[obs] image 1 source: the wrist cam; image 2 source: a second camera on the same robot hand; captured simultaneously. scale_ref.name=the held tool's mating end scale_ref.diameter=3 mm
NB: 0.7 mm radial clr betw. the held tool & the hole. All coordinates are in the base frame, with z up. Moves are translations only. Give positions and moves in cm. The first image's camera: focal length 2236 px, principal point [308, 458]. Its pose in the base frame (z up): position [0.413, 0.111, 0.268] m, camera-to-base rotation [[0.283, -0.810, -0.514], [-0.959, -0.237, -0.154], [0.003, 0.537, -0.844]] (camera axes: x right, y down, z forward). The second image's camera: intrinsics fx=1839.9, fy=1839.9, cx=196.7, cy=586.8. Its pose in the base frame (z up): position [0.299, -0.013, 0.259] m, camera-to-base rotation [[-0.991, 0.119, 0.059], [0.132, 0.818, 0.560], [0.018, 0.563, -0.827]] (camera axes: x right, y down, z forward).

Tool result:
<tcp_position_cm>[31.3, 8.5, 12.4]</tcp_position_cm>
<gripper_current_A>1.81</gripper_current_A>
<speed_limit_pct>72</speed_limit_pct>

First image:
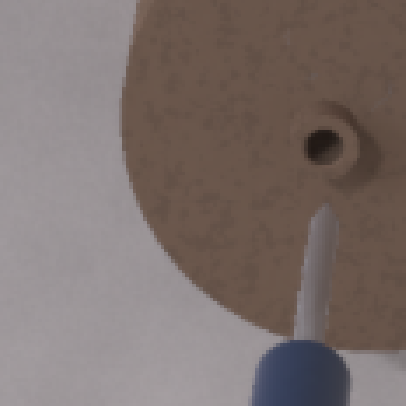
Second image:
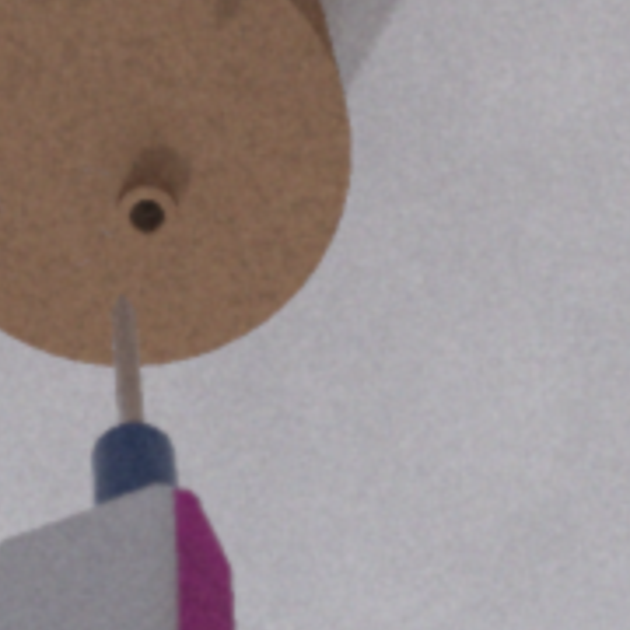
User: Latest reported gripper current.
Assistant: 1.81 A

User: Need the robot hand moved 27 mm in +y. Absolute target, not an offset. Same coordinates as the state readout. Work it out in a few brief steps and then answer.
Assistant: Now at [31.3, 8.5, 12.4]
Move by [0.0, 2.7, 0.0]
x: 31.3 + 0.0 = 31.3
y: 8.5 + 2.7 = 11.2
z: 12.4 + 0.0 = 12.4
So: [31.3, 11.2, 12.4]

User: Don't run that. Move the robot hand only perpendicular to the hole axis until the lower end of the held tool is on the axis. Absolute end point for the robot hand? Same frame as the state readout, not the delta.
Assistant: [31.0, 8.4, 12.4]
